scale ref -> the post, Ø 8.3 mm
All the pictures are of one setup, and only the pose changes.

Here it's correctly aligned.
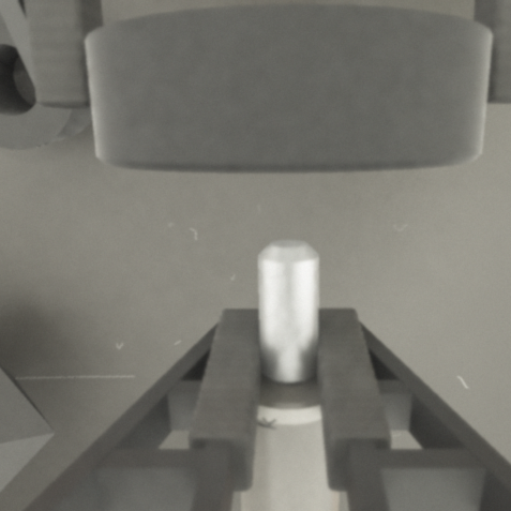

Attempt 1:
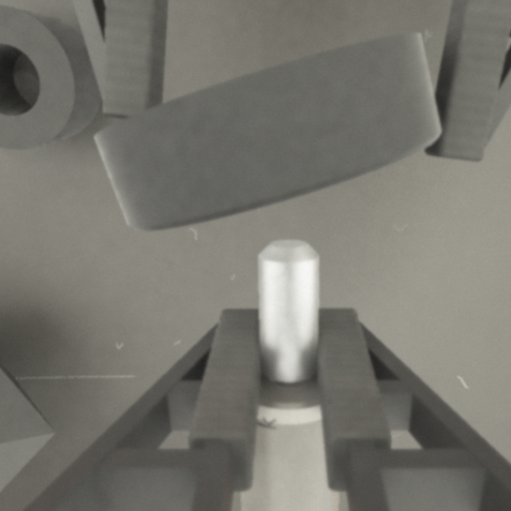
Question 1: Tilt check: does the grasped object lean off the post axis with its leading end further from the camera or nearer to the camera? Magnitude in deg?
0.5° further
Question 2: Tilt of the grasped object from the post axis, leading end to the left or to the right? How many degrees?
16.1° right

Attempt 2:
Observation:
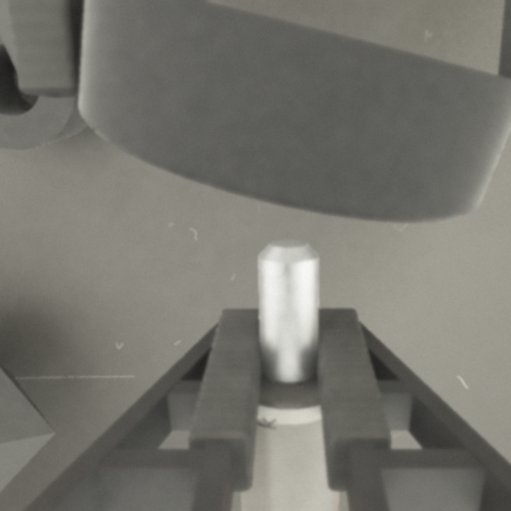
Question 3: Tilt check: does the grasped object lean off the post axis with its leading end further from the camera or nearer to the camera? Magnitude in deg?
9.9° further
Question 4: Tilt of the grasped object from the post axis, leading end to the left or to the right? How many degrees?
13.5° left

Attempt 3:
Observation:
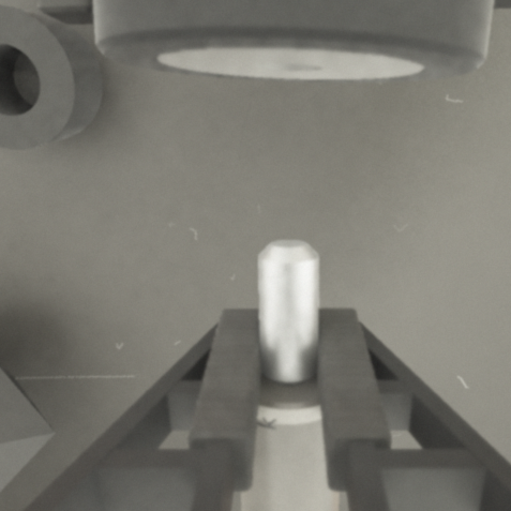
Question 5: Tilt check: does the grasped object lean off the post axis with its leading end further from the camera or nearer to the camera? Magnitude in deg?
0.5° further
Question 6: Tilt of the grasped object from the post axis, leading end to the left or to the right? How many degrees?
2.7° left

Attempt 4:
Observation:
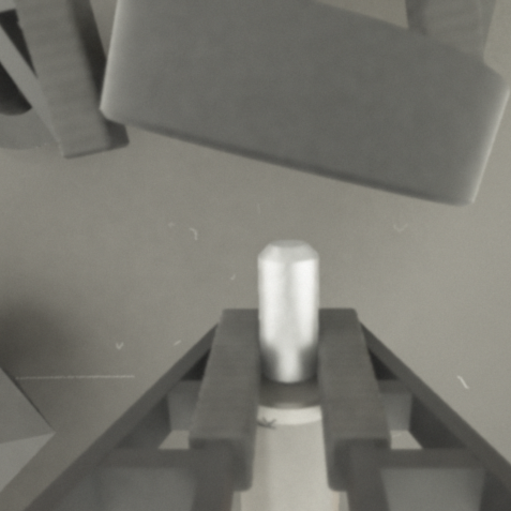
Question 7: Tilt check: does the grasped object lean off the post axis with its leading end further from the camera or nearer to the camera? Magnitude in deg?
2.0° nearer
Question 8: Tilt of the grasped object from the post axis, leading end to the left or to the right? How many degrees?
14.3° left

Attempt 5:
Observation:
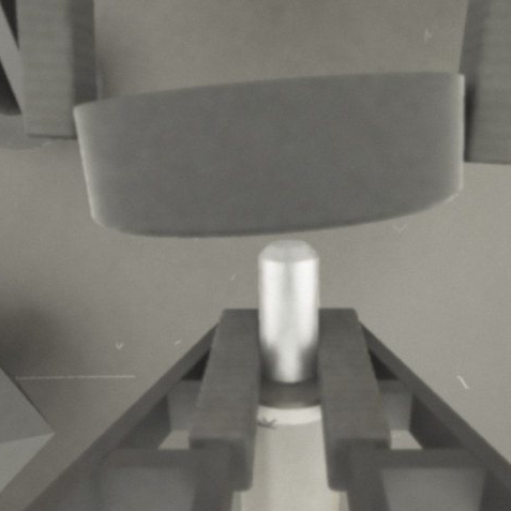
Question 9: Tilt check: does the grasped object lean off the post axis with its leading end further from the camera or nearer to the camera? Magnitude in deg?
0.1° further
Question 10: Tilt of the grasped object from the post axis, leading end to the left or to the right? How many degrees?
4.0° right

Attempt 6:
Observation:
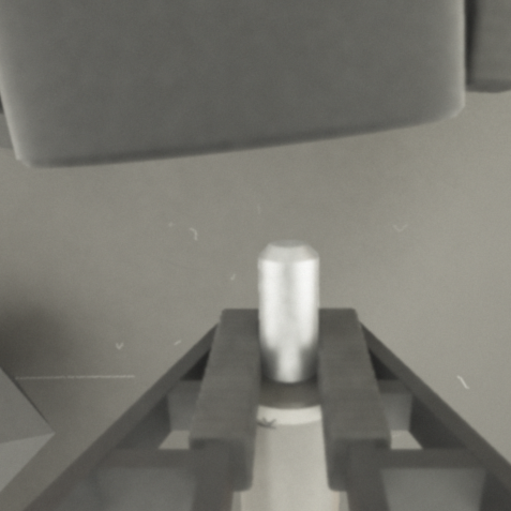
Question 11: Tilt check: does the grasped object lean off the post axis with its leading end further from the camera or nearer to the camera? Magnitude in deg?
1.7° further
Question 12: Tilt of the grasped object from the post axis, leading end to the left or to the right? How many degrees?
5.9° right

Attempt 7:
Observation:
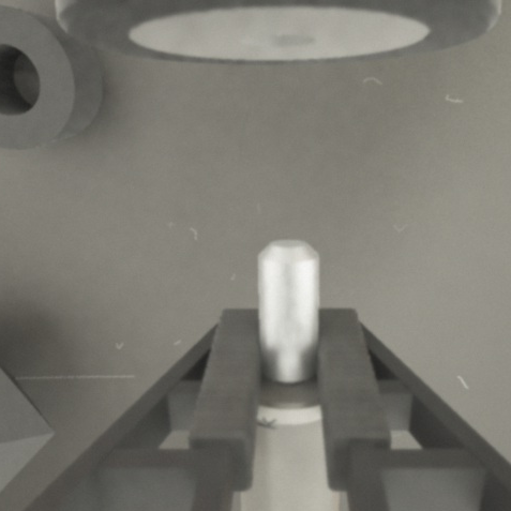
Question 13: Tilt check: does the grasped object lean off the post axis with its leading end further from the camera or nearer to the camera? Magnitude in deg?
0.0°
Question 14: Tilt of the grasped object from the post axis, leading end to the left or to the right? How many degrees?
0.0°
